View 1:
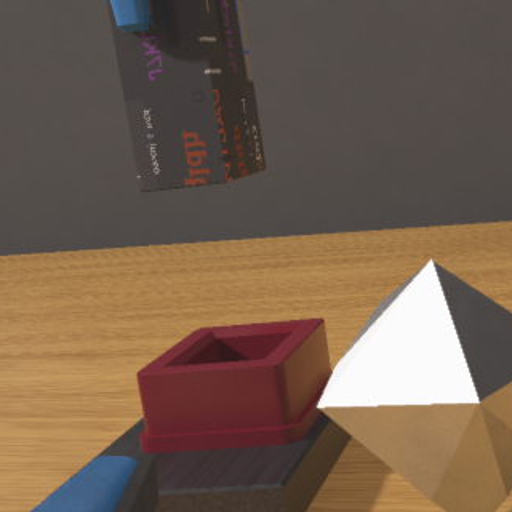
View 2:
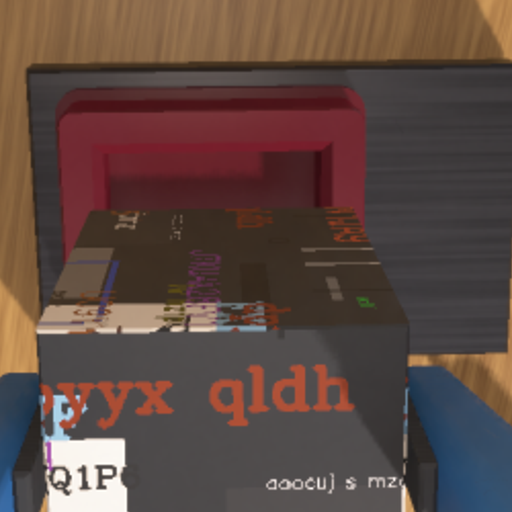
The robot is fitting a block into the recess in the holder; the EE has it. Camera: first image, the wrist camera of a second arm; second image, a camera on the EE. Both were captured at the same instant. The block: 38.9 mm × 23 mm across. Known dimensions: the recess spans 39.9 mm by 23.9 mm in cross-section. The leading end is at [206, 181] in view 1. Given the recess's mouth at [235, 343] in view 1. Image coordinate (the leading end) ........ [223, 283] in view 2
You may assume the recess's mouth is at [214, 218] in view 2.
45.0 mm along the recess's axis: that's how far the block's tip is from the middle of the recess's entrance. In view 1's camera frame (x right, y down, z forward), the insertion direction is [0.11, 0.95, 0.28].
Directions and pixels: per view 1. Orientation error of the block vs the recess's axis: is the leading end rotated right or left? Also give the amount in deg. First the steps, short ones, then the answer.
Leading end at [206, 181]
30 mm back along its center line: [187, 64]
If it were straight, that would be at [188, 64]
The difference has a component of 0.8 px left
At about 3.87 px/mm, that's 0.8 / 3.87 = 0.2 mm
Its tail end leans asin(0.2 / 30) = 0° that way
Final answer: 0°
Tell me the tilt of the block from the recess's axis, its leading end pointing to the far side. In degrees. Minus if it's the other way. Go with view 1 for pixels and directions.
-1
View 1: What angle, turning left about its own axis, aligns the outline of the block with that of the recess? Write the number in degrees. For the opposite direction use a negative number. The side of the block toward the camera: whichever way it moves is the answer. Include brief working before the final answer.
Across its leading end, its midline runs from [166, 185] to [248, 176]
Matched to the recess, that would run from [166, 185] to [248, 176]
So it's rolled about 0°
Final answer: 0
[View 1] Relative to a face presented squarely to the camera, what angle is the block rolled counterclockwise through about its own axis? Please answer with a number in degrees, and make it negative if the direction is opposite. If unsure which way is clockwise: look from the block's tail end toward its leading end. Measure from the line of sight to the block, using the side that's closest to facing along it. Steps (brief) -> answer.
Across its leading end, its midline runs from [166, 185] to [248, 176]
Square to the camera, that would run from [163, 186] to [249, 175]
So it's rolled about 18° clockwise
Final answer: -18
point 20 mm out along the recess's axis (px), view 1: [224, 272]
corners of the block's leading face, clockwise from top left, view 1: [140, 192], [188, 179], [266, 170], [227, 182]
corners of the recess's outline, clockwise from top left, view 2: [102, 155], [322, 152], [321, 279], [108, 283]
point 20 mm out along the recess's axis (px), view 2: [215, 242]
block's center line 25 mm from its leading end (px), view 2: [223, 331]
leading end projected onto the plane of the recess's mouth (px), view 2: [218, 223]
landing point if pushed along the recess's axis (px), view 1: [232, 344]
